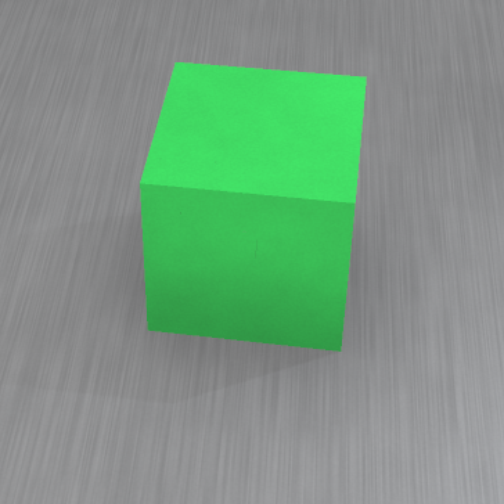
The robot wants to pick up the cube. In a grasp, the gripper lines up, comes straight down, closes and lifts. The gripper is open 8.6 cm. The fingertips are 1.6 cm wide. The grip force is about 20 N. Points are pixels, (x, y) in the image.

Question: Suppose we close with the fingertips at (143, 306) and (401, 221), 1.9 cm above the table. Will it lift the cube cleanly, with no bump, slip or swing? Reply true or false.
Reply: true
